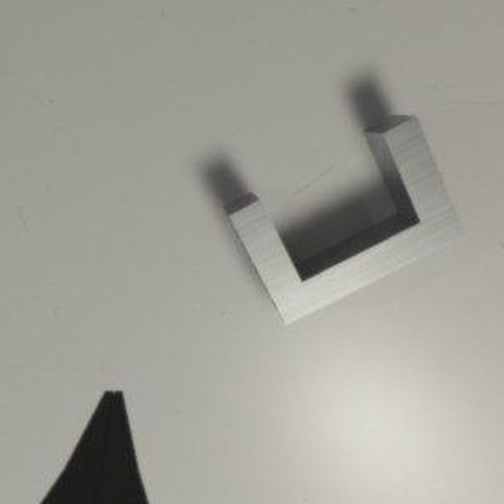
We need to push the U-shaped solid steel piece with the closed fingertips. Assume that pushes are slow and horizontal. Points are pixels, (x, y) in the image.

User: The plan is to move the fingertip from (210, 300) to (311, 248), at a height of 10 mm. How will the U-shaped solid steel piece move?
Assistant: It slides along with almost no turn.
